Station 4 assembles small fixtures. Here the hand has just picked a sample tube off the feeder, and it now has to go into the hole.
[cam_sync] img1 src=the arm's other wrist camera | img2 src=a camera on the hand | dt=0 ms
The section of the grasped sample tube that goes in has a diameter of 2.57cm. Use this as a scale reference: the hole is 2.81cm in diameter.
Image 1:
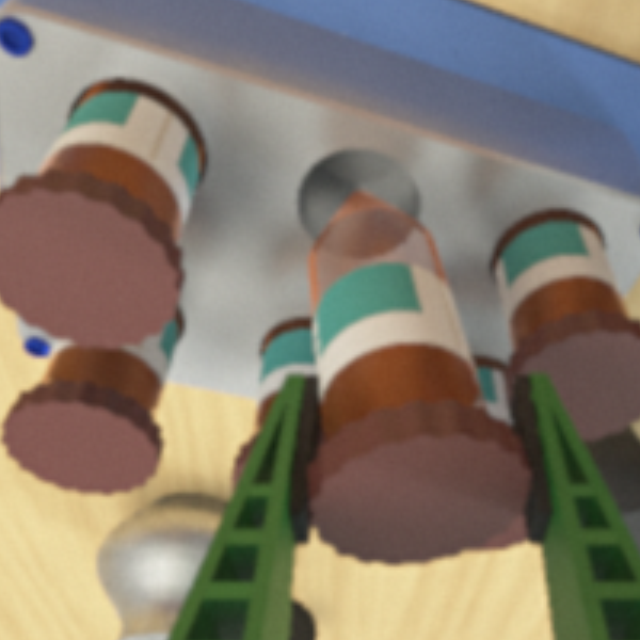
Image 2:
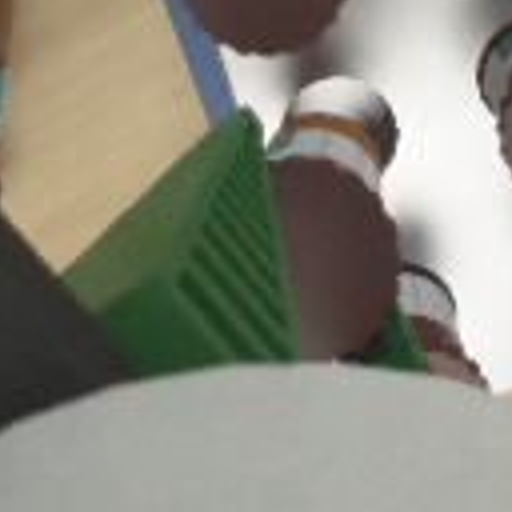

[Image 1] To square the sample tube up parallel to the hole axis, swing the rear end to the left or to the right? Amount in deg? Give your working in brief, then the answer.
Tip at [361, 204]
50 mm back along its center line: [392, 360]
If it were straight, that would be at [359, 361]
The difference has a component of 32.7 px to the right
At about 5.84 px/mm, that's 32.7 / 5.84 = 5.6 mm
Its rear end leans asin(5.6 / 50) = 6° that way, so its tip points to the left
So: Left, 6 degrees

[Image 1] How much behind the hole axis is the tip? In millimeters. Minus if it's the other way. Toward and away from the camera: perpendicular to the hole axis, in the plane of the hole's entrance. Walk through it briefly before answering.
Image 1: tip at [361, 204], hole at [359, 207]
Image 2: tip at [326, 148], hole at [339, 136]
Let g be the gap along the axis, d the offset away from image 1's camera, and s the offset to the right in image 1
s ≈ 0.4 mm
In image 1 it looks -0.7 mm out along the axis: 0.52 g + 0.86 d = -0.7
In image 2 it looks 2.4 mm out along the axis: 0.3 g - 0.48 d - 0.83 s = 2.4
Solving: g = 4.0 mm, d = -3.2 mm
So: -3.2

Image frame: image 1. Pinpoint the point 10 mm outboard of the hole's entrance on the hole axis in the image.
[358, 232]

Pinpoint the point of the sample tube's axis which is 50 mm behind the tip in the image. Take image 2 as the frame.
[311, 209]

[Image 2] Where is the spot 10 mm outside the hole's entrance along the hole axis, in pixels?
[340, 150]

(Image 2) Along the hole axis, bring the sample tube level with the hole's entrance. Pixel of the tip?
[326, 142]

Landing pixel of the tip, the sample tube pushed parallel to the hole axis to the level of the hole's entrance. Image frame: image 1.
[361, 194]

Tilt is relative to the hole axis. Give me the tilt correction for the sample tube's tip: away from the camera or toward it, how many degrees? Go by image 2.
Toward the camera, 5°

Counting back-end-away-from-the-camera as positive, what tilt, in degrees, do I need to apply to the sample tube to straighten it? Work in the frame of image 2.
5 degrees
